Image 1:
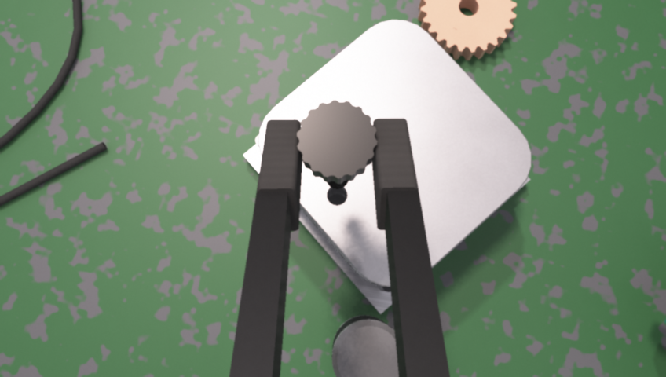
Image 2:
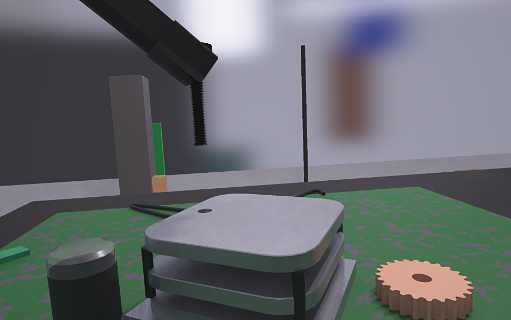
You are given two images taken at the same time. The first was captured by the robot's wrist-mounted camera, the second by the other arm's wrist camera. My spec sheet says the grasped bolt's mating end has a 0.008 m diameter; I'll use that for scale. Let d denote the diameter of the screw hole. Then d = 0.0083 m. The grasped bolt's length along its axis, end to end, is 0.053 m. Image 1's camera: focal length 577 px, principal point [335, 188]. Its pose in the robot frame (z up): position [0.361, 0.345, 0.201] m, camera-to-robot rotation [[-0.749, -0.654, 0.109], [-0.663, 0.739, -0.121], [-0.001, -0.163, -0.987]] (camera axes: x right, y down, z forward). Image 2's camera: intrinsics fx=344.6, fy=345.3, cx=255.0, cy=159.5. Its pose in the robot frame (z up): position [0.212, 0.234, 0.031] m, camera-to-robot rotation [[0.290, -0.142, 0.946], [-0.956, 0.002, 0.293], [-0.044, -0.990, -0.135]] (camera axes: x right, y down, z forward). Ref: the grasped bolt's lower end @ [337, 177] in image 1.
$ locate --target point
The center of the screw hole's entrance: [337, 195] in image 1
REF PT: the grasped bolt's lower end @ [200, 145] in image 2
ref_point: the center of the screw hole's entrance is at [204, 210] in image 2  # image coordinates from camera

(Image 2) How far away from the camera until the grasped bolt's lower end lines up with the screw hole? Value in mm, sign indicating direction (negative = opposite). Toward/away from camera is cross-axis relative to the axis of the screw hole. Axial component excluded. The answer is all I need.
0
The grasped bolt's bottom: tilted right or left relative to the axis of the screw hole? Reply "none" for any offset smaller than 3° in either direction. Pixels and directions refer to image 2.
none
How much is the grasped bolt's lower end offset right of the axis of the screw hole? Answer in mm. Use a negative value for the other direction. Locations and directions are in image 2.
0
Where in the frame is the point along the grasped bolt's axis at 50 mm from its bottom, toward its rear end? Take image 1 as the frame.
[336, 141]
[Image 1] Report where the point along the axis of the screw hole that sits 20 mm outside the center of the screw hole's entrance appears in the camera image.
[337, 186]
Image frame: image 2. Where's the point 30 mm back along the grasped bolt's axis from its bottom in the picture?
[196, 89]
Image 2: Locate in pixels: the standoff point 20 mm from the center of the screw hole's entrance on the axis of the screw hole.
[202, 175]
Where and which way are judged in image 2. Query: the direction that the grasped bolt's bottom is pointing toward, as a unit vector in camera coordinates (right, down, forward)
[0.05, 0.99, 0.13]
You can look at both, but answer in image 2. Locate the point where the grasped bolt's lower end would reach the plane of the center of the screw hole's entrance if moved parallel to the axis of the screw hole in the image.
[204, 210]
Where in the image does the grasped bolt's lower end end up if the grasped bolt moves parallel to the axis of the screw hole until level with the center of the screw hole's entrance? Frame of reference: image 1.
[337, 195]
